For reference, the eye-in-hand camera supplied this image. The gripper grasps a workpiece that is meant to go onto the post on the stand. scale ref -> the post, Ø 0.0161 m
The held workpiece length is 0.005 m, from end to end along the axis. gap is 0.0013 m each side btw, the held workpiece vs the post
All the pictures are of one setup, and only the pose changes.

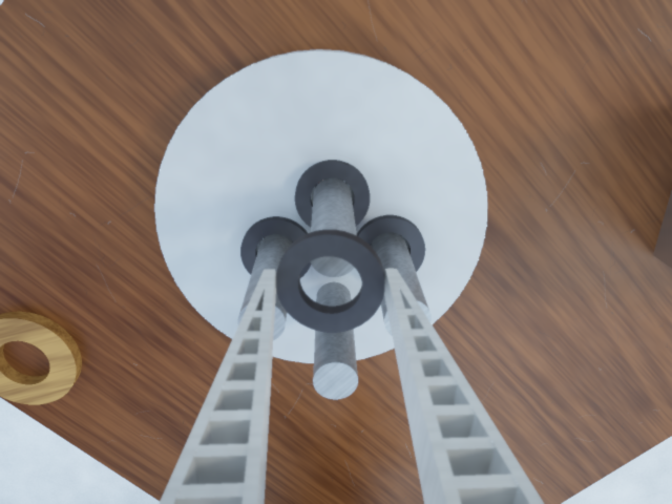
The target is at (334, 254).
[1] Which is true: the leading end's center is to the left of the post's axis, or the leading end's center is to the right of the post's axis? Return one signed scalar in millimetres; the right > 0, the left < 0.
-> -1.1
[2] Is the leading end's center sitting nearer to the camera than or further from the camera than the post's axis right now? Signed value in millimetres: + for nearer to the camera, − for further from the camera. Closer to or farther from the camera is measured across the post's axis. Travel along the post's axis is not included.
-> -1.7

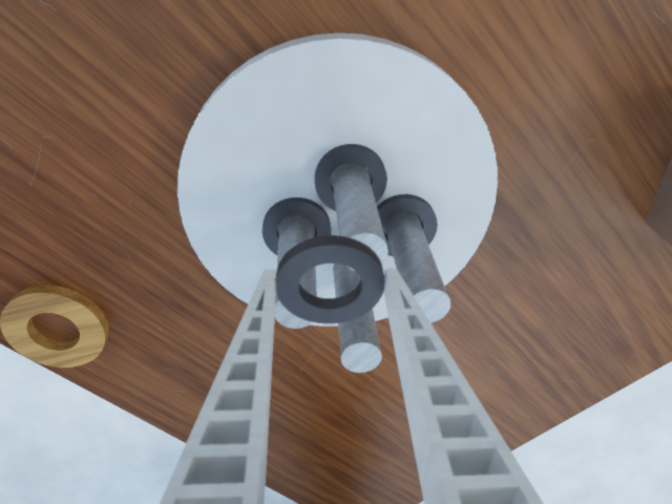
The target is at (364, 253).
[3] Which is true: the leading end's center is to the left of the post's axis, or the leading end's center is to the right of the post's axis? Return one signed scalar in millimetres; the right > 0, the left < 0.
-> -12.0
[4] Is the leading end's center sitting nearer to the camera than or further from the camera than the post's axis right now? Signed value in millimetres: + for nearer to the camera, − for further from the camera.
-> +9.3

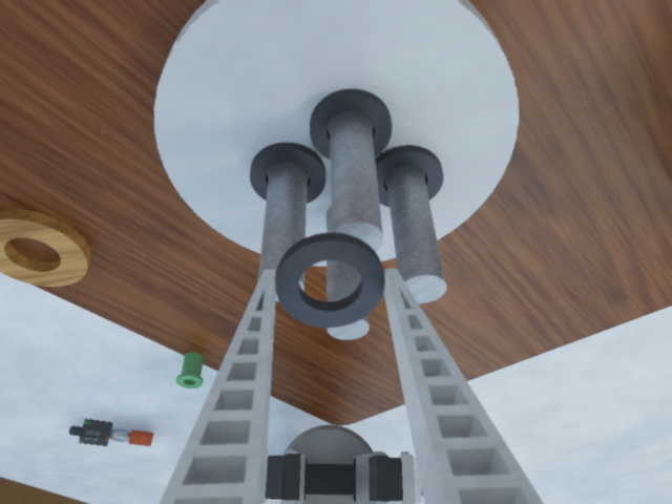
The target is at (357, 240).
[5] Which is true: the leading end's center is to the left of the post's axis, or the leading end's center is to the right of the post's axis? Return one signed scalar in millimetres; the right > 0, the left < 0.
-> -8.9
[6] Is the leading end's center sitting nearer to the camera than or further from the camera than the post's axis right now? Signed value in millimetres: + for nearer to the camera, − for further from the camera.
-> -1.8

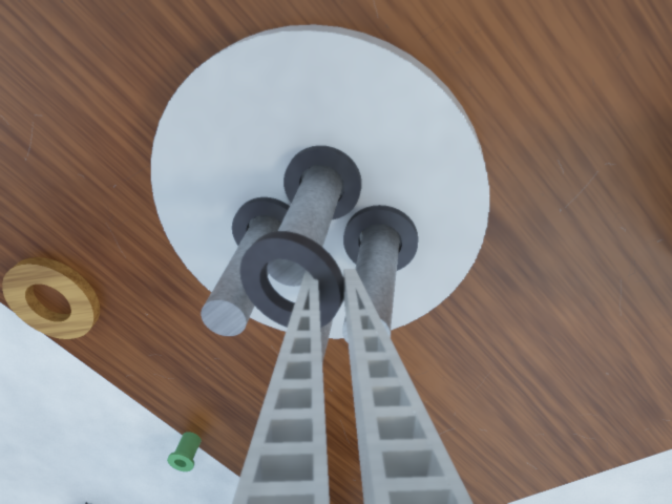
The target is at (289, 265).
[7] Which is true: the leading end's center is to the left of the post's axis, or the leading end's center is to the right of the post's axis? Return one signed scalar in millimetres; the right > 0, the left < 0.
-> +2.9
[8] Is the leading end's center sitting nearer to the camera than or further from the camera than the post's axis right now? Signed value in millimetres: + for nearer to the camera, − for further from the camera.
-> +3.5

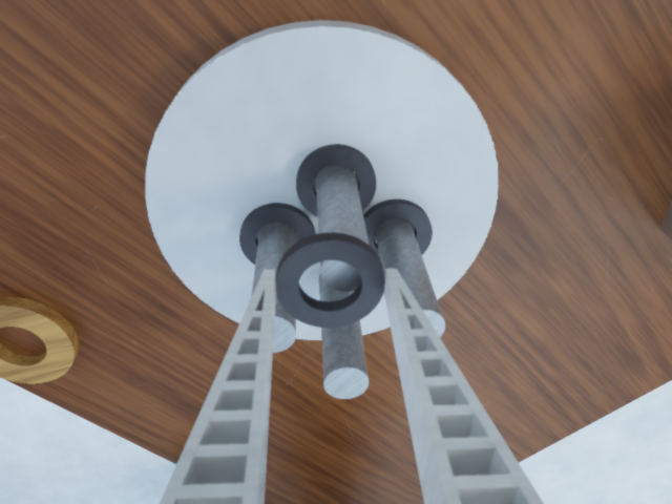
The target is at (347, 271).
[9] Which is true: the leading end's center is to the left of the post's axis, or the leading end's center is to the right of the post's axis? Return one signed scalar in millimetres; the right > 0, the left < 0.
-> -5.4
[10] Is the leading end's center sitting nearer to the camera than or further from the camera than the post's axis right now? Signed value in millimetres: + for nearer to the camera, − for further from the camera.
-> +0.8

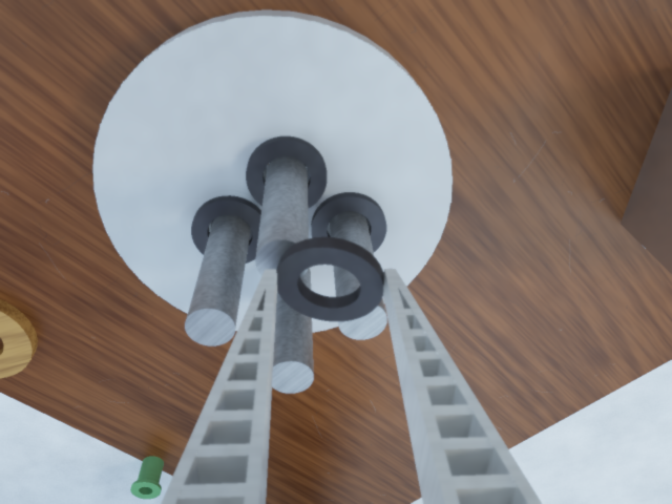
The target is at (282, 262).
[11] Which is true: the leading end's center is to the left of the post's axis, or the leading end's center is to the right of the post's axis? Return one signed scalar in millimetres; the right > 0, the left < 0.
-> +14.3
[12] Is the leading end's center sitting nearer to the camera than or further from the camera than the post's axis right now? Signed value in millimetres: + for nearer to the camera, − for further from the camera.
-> -2.4

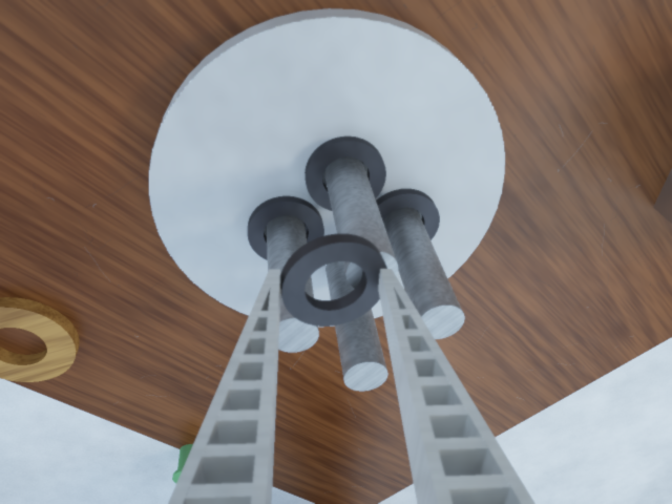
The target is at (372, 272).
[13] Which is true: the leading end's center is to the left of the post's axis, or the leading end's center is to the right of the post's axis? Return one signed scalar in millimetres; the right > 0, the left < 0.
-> -11.9
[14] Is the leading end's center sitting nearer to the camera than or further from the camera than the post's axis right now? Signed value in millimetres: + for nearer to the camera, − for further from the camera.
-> +3.5

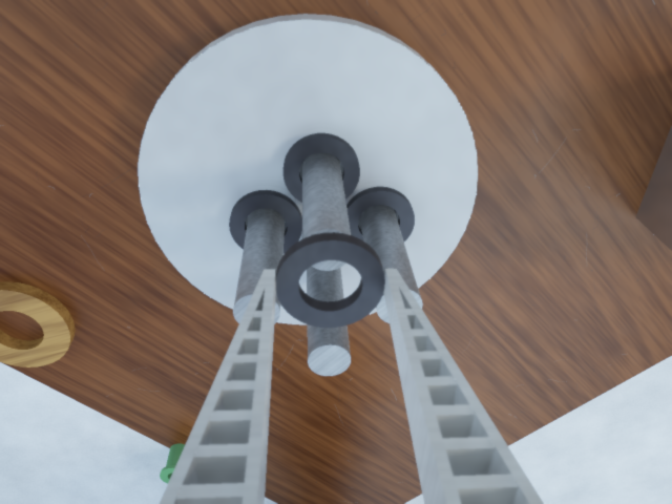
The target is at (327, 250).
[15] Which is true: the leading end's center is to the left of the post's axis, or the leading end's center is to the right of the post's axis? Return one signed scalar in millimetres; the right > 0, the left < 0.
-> 0.0
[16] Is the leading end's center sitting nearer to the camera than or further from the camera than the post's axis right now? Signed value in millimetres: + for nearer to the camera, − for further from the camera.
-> 0.0
